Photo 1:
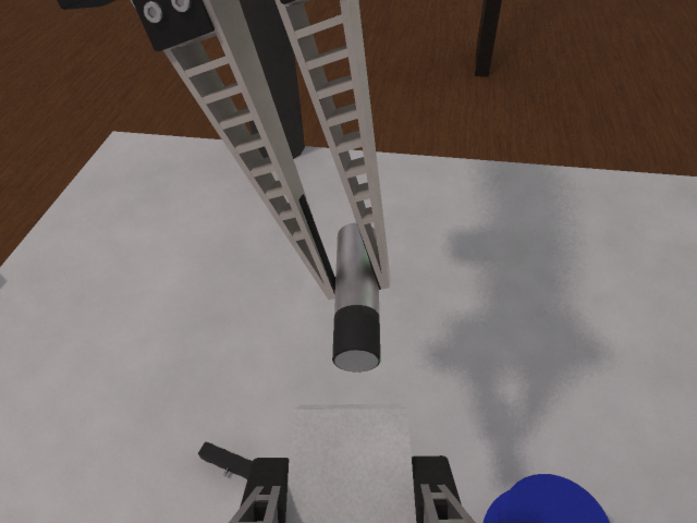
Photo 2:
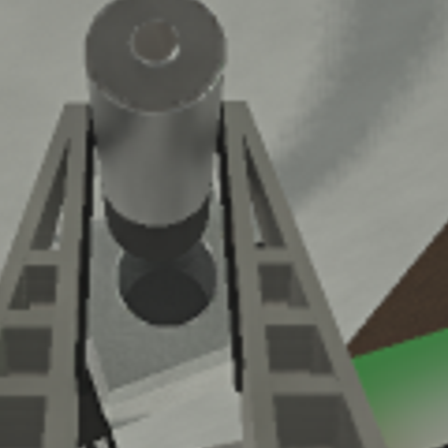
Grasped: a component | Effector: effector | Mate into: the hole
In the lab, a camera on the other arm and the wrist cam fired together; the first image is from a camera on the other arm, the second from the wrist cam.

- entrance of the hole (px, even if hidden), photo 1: (356, 422)
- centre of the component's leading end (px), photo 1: (356, 361)
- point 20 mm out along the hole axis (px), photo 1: (355, 353)
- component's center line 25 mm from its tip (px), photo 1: (357, 292)
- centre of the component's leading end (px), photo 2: (156, 212)
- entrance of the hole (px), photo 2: (166, 275)
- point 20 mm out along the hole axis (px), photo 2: (166, 244)
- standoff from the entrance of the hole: 19.7 mm
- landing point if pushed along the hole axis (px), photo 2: (157, 246)
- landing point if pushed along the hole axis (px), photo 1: (357, 428)
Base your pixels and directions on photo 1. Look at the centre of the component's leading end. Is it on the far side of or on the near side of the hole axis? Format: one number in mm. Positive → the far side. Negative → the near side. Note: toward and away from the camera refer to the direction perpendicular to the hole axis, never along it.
4.8
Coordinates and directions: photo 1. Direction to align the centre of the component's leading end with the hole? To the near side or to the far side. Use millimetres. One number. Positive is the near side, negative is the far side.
4.8
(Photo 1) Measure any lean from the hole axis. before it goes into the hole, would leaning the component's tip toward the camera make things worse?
yes
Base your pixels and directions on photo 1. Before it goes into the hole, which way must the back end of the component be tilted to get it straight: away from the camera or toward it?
The back end must be tilted 3° toward the camera.
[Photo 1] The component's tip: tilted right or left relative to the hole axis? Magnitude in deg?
1° left
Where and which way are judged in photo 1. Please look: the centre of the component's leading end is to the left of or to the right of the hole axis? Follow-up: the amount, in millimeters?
0.3 mm right
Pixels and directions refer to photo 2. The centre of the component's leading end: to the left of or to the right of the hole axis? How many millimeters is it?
1.3 mm left
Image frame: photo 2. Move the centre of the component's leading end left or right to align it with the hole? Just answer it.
right
